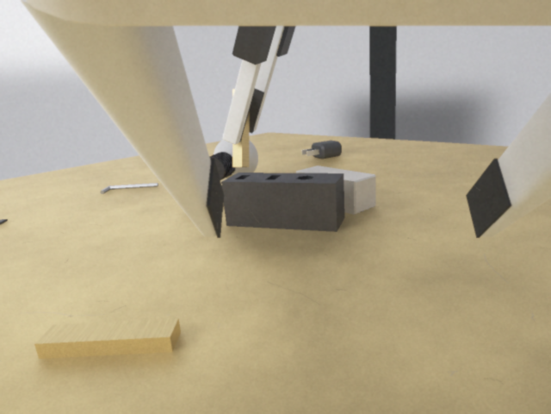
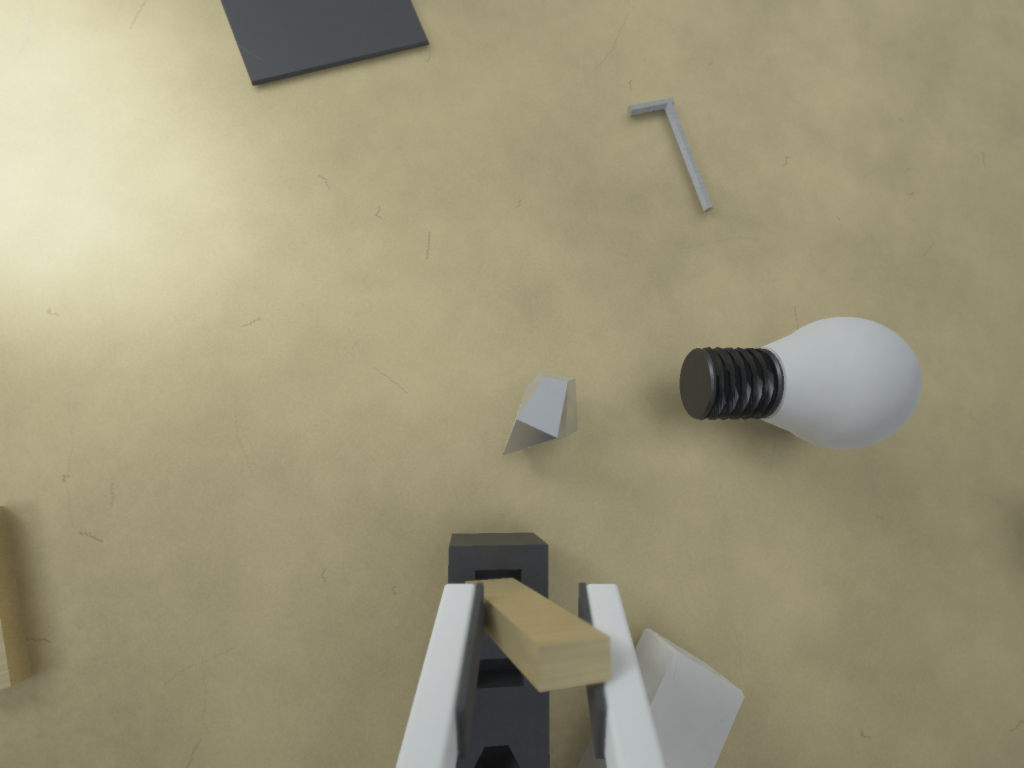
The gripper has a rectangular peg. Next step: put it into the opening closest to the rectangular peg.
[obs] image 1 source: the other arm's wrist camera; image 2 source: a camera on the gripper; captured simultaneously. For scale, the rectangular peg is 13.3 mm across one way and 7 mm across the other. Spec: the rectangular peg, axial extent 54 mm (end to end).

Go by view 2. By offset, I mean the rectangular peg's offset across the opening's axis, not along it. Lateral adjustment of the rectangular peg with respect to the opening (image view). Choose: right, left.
Right
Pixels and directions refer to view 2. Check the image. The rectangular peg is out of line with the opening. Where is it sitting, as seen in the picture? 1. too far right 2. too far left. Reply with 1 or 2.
2
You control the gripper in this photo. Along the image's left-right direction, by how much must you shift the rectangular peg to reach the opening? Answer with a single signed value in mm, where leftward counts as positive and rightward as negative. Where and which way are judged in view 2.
-3.0 mm
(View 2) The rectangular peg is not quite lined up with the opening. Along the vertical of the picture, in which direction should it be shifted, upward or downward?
Upward
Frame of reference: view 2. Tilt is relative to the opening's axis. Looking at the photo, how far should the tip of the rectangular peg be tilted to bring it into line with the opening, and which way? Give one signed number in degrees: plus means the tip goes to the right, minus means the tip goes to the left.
13°
